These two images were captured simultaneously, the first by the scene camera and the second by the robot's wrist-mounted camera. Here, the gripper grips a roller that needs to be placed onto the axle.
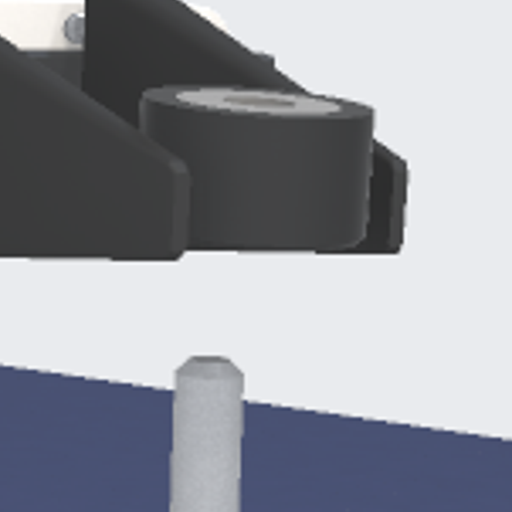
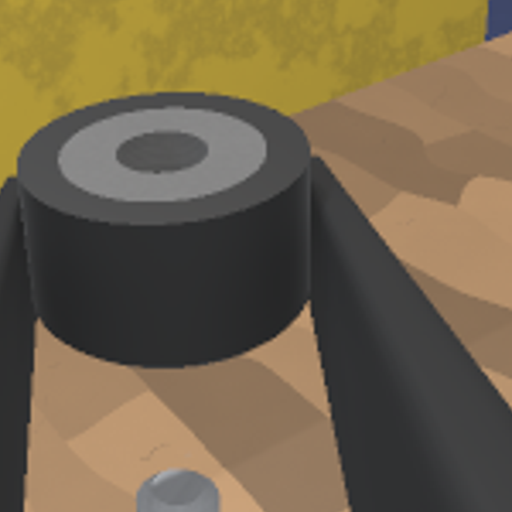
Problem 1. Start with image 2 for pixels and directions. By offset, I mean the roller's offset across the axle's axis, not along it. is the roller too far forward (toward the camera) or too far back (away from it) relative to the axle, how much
too far back, 11 mm
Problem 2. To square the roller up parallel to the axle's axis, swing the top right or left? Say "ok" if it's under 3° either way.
ok
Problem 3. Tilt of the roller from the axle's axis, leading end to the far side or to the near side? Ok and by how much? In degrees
2° to the near side
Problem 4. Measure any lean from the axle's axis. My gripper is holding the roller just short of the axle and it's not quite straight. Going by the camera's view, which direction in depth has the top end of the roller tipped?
Away from the camera
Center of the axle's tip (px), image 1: (209, 359)
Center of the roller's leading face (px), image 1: (250, 232)
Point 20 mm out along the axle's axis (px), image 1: (215, 214)
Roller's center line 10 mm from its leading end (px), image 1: (255, 157)
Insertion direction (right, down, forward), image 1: [-0.06, 0.97, 0.25]
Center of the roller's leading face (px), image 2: (170, 290)
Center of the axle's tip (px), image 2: (177, 486)
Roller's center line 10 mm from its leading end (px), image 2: (165, 212)
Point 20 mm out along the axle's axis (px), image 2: (169, 343)
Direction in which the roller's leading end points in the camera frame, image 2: [0.08, 0.87, 0.48]
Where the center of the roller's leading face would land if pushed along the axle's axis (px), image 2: (177, 422)
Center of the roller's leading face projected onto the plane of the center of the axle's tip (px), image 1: (245, 374)
